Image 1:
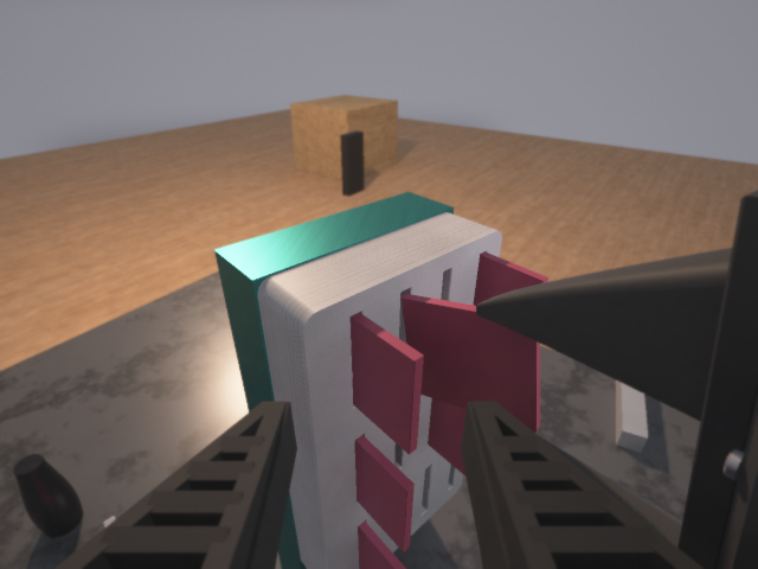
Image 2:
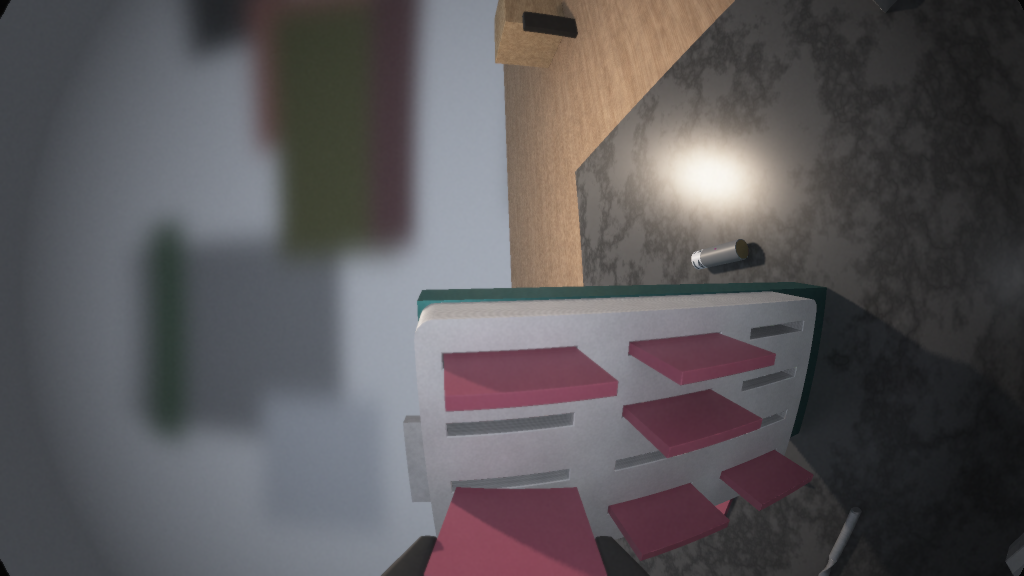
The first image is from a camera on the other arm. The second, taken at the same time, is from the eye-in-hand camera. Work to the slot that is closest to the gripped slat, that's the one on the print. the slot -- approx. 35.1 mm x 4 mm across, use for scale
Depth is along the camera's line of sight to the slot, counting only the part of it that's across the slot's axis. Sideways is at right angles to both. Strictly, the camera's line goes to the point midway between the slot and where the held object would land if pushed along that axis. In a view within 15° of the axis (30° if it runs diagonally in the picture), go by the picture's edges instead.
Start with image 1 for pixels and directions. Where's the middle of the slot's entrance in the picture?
[404, 336]
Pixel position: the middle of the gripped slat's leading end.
[409, 344]
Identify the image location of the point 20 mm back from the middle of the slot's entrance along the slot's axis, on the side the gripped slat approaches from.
[451, 367]
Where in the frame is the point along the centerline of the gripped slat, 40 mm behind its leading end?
[535, 376]
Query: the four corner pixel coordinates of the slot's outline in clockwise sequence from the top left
[401, 292], [410, 288], [406, 373], [398, 379]
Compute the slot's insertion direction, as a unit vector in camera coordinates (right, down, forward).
[-0.66, -0.38, 0.64]
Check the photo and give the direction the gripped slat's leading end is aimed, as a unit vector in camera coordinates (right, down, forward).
[-0.79, -0.13, 0.60]
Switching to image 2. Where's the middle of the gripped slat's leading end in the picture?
[516, 493]
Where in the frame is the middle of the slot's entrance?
[512, 482]
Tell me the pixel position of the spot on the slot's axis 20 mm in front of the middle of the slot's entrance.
[527, 528]
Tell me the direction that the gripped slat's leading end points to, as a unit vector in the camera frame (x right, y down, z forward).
[0.01, 0.07, 1.00]
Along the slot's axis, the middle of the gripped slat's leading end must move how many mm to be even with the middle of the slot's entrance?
3.9 mm
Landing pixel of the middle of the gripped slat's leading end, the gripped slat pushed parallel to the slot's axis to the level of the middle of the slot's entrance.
[514, 485]
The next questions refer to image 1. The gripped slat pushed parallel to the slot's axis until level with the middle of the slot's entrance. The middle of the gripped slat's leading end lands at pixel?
[401, 338]
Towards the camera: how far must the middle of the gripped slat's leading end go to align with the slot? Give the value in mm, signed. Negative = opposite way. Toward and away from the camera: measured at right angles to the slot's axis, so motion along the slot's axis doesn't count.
-0.5
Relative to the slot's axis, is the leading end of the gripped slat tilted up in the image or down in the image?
Down
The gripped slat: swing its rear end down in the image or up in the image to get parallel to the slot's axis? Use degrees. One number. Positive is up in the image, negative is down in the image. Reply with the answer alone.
-16
